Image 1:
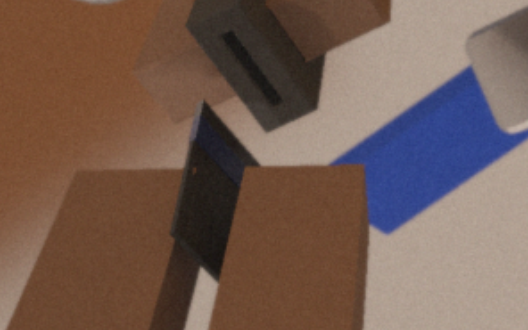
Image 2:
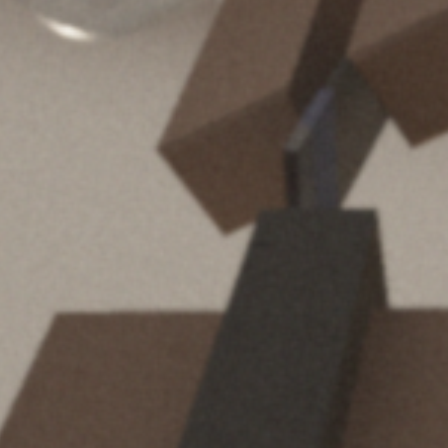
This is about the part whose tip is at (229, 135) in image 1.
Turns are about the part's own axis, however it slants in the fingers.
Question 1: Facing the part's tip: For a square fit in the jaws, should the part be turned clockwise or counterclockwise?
Counterclockwise

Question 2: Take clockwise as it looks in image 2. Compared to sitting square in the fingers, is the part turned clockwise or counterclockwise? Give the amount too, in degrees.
31.2 degrees clockwise

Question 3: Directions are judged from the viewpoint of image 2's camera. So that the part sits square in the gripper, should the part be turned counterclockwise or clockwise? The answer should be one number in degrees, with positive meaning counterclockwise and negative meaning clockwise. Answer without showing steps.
31.2

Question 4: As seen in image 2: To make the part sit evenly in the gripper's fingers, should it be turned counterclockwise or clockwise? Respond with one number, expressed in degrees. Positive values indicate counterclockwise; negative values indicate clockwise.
31.2
